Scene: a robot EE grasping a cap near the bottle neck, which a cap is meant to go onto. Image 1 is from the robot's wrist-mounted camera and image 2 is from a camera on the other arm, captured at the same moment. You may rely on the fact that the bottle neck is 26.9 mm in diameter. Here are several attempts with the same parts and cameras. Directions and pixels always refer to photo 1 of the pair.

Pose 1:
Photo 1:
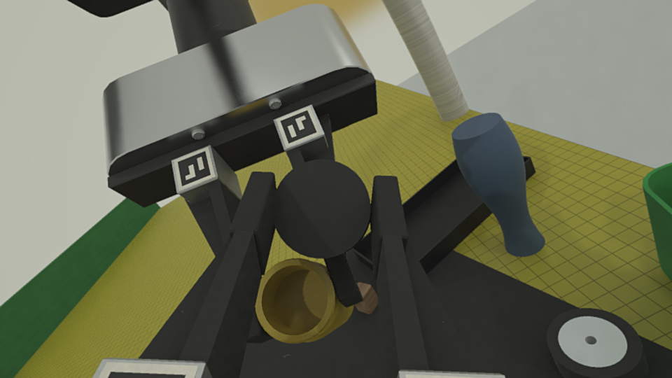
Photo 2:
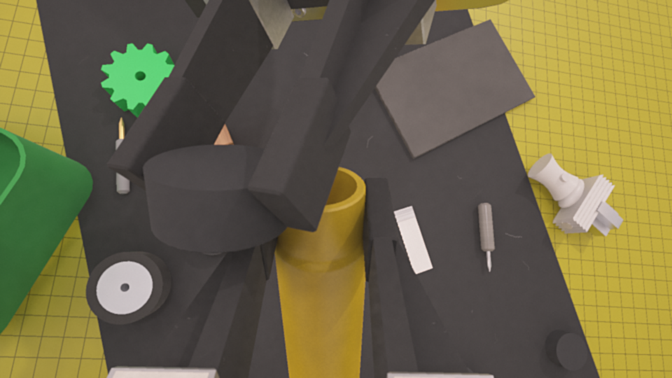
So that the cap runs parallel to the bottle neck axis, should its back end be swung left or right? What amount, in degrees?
1° right

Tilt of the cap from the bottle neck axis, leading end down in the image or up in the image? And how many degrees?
10° up

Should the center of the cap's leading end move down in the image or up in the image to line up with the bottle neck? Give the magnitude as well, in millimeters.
28 mm down

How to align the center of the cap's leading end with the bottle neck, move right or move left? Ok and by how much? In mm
11 mm left
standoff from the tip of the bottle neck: 4 mm

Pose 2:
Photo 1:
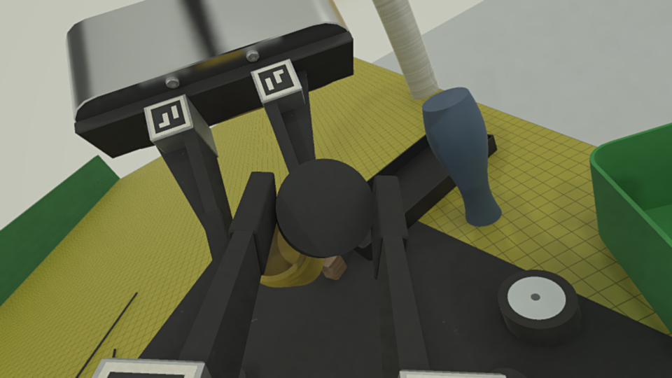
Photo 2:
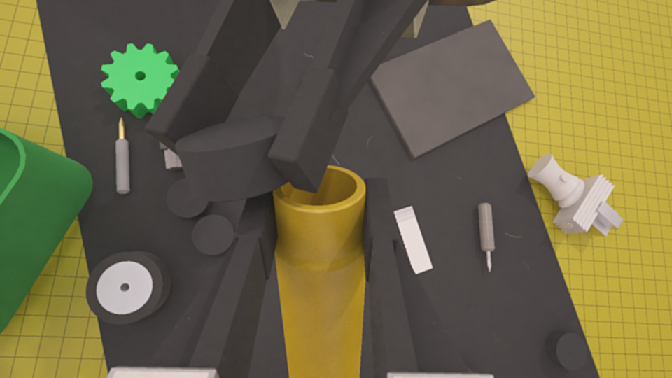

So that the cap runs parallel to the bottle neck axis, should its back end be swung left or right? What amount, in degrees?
10° left

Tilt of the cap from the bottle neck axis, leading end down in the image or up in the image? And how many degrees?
2° up

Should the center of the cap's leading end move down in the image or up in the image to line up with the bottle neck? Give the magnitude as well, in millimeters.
10 mm down

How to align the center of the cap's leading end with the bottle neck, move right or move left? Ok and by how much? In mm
18 mm left
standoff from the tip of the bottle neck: 4 mm

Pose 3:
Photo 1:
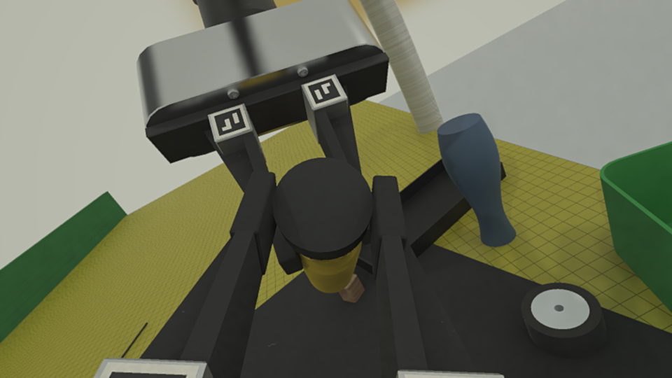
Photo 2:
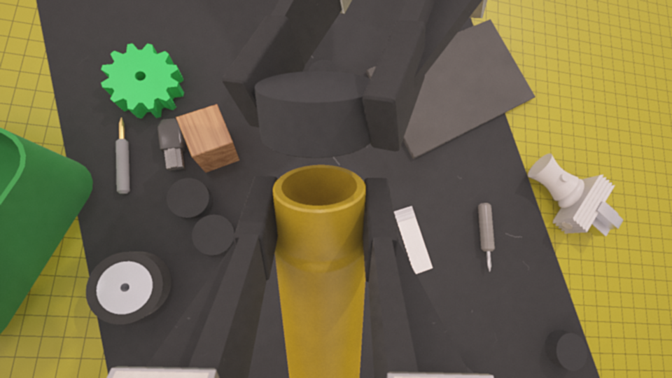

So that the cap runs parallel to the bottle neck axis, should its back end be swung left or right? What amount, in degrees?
0°

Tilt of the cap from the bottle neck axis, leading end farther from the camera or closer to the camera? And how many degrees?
0°

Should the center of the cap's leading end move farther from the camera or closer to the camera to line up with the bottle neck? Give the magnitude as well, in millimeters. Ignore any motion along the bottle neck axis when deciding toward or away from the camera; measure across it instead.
0 mm

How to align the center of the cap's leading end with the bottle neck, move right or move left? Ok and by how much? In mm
0 mm
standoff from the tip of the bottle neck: 16 mm

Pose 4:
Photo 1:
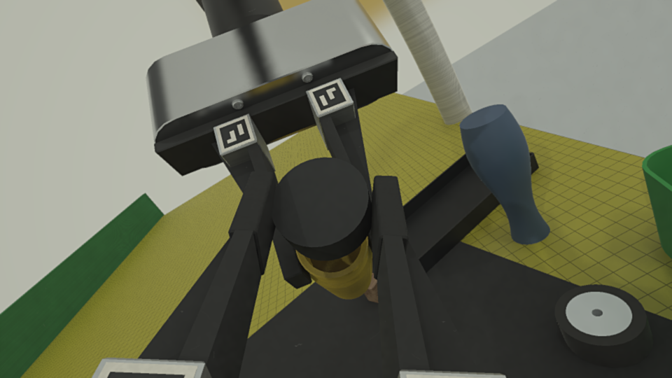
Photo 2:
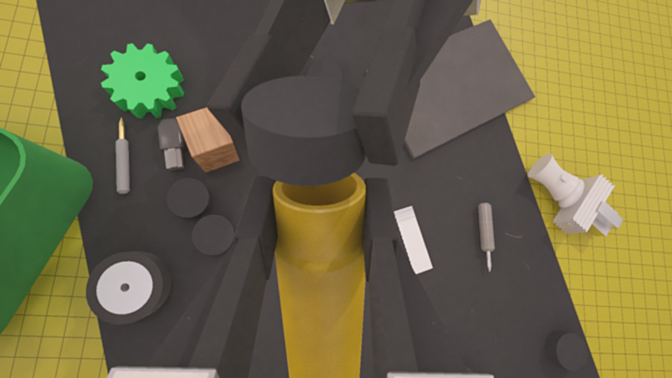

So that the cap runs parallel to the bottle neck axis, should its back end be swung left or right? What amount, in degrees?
6° right

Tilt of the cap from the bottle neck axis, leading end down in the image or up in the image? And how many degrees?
8° down

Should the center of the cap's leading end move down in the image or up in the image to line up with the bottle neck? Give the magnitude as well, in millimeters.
6 mm down

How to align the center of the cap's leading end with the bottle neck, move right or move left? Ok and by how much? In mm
0 mm
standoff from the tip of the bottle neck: 14 mm
